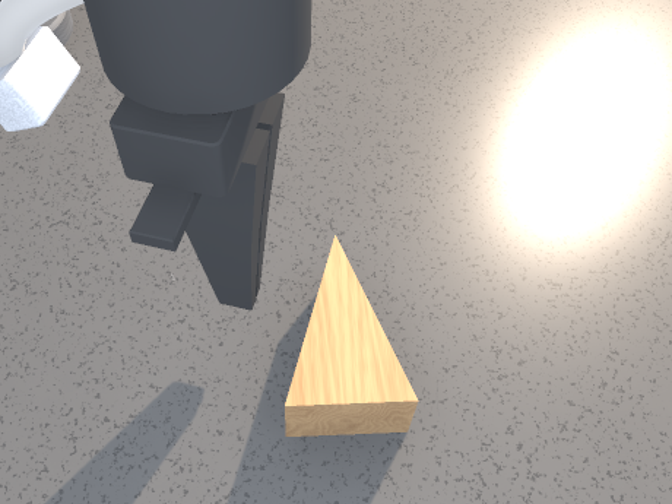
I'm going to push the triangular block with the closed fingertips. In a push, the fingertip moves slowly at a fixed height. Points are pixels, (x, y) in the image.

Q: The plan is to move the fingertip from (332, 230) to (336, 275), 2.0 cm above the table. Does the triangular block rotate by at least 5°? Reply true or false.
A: false
